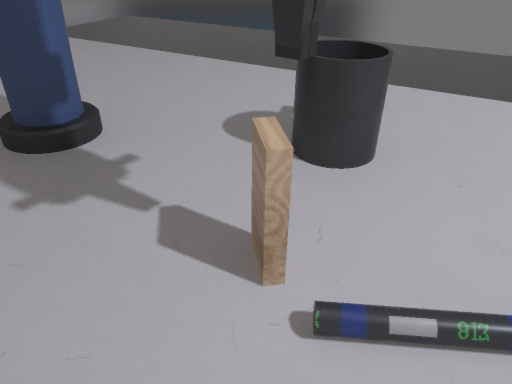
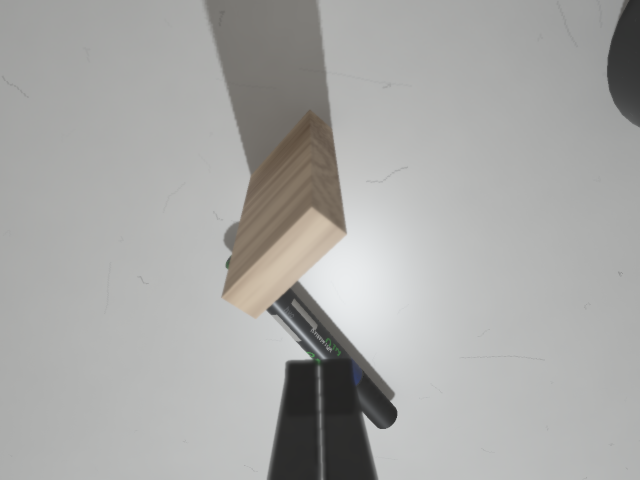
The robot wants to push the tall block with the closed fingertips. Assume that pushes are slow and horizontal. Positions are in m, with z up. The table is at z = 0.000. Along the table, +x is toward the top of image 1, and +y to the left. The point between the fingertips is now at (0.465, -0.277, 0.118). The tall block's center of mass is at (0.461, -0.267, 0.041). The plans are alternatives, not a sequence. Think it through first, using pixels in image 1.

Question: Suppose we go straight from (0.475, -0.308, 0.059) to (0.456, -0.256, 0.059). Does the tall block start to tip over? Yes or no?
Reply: Center of mass: (268, 203)
Path: (342, 161) to (246, 178)
The push is 0.059 m up, and the edge of the base is 0.006 m past the center of mass.
Tipping takes table friction over about 0.1, and most tables have more.
Answer: Yes

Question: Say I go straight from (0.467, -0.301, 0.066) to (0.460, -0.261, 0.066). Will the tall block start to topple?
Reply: Center of mass: (268, 203)
Path: (334, 157) to (257, 163)
The push is 0.066 m up, and the edge of the base is 0.006 m past the center of mass.
Tipping takes table friction over about 0.1, and most tables have more.
Answer: Yes
